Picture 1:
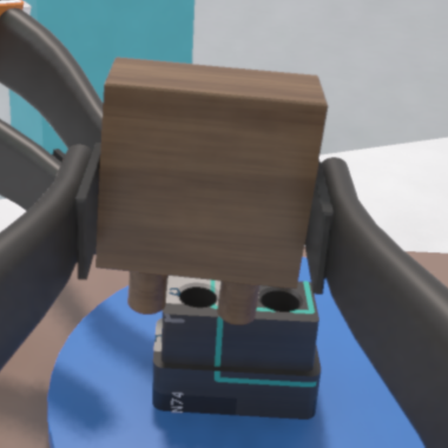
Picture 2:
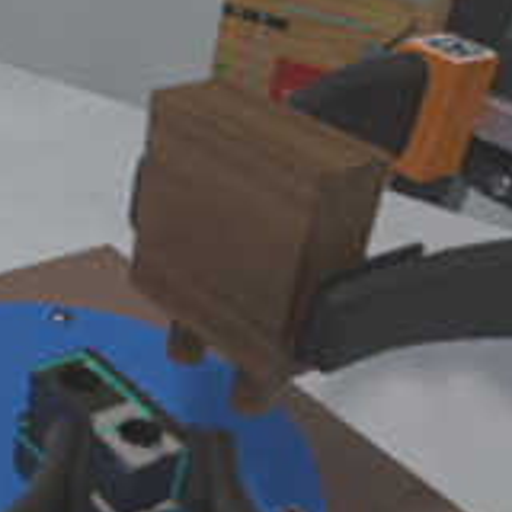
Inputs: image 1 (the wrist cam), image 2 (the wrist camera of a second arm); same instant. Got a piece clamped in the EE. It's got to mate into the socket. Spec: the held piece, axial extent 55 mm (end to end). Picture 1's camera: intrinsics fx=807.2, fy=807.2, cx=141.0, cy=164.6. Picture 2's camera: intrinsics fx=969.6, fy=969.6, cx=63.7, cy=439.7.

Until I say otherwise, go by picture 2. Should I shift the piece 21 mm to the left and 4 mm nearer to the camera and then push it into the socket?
No. Tilt the piece's rear end 3° to the right, pivoting on its leading end. Then make that move, and slide it straight in.
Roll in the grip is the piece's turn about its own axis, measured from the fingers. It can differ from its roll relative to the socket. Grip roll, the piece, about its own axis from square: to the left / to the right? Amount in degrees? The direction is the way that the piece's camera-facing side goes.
0°
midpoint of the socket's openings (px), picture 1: (239, 297)
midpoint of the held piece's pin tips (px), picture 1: (191, 310)
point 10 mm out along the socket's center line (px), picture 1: (241, 262)
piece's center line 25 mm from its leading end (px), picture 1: (201, 212)
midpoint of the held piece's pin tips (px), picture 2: (215, 380)
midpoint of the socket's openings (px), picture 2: (110, 402)
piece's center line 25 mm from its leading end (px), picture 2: (236, 273)
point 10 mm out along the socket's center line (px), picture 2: (117, 364)
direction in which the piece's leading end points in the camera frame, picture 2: [-0.06, 0.78, 0.62]
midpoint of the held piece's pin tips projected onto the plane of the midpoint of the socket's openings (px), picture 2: (208, 409)
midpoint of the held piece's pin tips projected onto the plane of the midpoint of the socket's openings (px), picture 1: (189, 337)
